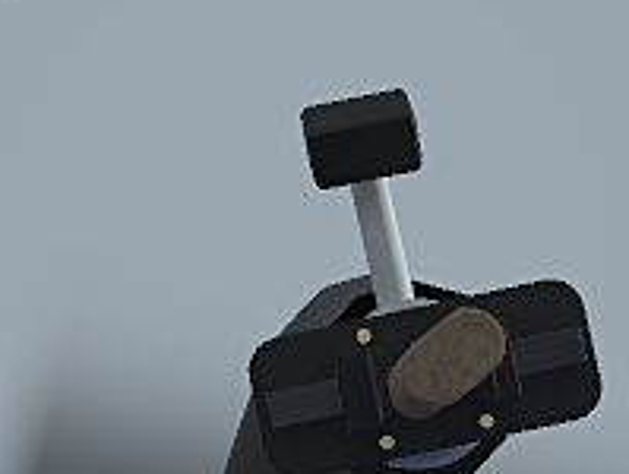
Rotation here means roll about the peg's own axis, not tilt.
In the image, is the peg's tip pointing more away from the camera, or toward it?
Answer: toward
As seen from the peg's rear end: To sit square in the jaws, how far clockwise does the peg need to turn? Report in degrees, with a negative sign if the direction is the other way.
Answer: -26.4
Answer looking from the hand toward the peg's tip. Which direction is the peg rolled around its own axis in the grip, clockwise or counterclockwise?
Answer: clockwise
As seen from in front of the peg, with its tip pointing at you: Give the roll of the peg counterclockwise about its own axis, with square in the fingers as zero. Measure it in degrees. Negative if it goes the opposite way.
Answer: +26.4
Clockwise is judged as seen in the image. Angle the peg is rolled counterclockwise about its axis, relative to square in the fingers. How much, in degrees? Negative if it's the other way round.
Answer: +26.4
